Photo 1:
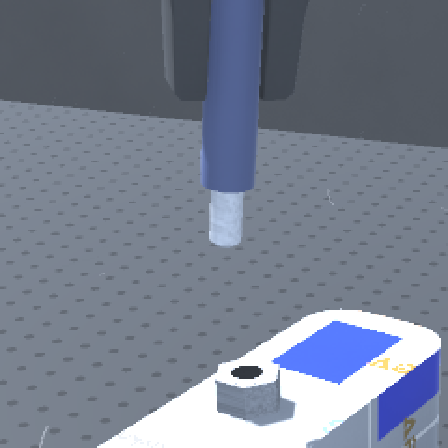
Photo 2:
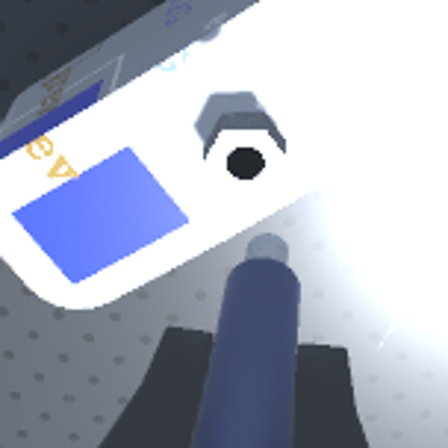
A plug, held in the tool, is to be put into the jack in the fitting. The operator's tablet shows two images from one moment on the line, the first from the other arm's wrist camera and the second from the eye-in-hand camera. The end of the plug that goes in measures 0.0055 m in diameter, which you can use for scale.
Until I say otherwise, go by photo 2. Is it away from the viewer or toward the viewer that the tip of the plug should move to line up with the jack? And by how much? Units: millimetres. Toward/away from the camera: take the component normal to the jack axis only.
0.7 mm away
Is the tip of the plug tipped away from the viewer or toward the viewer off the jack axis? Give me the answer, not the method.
Away
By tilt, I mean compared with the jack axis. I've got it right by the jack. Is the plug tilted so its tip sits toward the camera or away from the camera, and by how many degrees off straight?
Tip away from the camera, 5°
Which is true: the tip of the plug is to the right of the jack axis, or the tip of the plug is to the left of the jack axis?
Right
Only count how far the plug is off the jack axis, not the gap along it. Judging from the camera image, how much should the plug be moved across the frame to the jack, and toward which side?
3.0 mm toward the left
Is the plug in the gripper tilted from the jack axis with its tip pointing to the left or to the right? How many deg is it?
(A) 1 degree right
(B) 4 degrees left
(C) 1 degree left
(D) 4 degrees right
D
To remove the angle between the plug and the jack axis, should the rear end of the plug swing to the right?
Yes
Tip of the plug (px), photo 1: (225, 243)
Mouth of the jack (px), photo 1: (247, 372)
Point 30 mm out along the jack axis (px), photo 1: (238, 216)
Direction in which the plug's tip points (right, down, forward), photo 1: [-0.10, 0.81, 0.58]
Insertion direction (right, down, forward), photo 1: [0.01, 0.84, 0.54]
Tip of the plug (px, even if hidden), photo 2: (268, 248)
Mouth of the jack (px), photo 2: (245, 163)
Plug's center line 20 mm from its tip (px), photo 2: (257, 327)
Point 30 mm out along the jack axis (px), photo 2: (244, 270)
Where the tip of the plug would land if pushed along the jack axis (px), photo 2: (265, 158)
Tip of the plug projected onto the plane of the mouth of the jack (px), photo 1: (233, 377)
